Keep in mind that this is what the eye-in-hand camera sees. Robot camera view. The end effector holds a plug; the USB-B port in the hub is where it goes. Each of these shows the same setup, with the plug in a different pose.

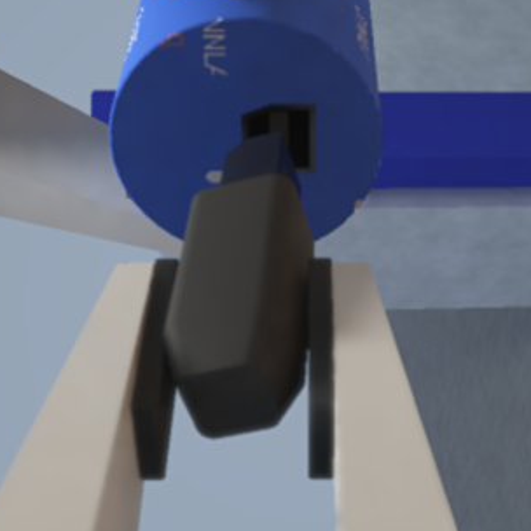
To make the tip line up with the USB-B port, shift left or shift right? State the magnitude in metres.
Right, 0.002 m
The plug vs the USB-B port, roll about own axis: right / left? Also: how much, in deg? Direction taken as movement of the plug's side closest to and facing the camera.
Left, 17 degrees
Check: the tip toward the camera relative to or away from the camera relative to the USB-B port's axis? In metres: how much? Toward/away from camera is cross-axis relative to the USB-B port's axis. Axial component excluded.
0.000 m
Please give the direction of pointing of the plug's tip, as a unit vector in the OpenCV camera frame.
[0.04, -0.61, 0.79]
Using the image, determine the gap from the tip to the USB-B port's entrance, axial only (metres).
0.006 m

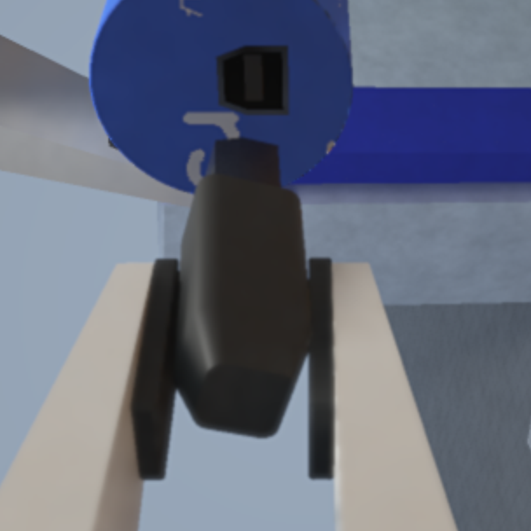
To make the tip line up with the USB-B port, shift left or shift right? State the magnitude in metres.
Right, 0.001 m
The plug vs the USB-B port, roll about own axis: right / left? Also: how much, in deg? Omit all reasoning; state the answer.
Right, 17 degrees
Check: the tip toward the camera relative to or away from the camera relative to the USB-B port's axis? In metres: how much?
Away, 0.003 m
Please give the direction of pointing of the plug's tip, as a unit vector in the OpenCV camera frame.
[-0.06, -0.61, 0.79]
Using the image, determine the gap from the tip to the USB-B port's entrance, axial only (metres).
0.015 m
